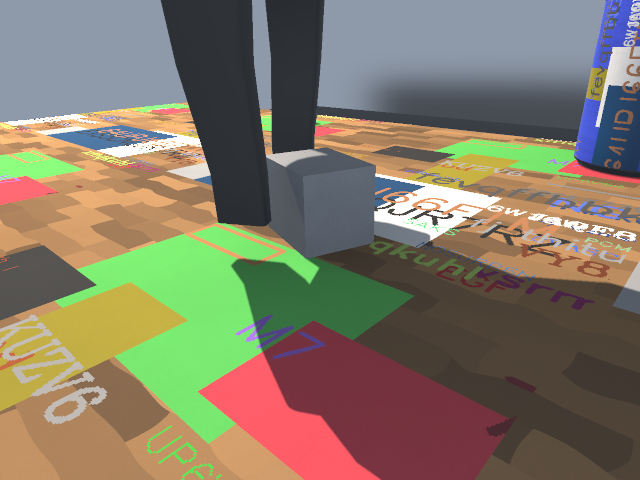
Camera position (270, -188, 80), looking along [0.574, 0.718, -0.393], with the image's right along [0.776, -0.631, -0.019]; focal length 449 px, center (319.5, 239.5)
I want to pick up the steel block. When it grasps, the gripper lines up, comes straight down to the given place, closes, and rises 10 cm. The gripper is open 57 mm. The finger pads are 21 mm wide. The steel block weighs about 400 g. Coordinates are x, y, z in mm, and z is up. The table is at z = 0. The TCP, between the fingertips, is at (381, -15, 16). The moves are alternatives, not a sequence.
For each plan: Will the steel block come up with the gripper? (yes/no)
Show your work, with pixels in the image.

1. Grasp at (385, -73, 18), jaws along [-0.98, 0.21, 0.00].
Open fingertips: (299, 237) and (425, 210)
Their height above the table: 18 mm
Way in: clear.
Between the pads: nothing. They close 6 mm to the side of it.
Answer: no

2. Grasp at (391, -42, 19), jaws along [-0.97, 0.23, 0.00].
Open fingertips: (264, 209) and (380, 190)
Their height above the table: 19 mm
Way in: clear.
The fingers overlap it by 16 mm from their tips.
Width at the pads: 33 mm
Once gripped, the pads press on it head-on.
Weight: about 400 g
Center of mass: (317, 198), 7 mm horizontally from the middle of where it's gripped
The pads can hold that.
Answer: yes

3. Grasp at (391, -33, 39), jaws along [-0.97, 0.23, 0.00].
Open fingertips: (249, 159) and (367, 144)
Their height above the table: 39 mm
Way in: clear.
Between the pads: nothing. They close 3 mm short of it.
Answer: no

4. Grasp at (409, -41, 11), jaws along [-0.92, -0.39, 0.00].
Open fingertips: (325, 227) and (375, 191)
Their height above the table: 11 mm
Way in: a finger hits the steel block at (299, 169).
Answer: no

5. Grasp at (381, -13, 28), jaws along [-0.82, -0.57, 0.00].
Open fingertips: (244, 188) and (290, 158)
Their height above the table: 28 mm
Way in: clear.
The fingers overlap it by 8 mm from their tips.
They meet a corner or a slope.
That's too steep for friction to hold.
Answer: no
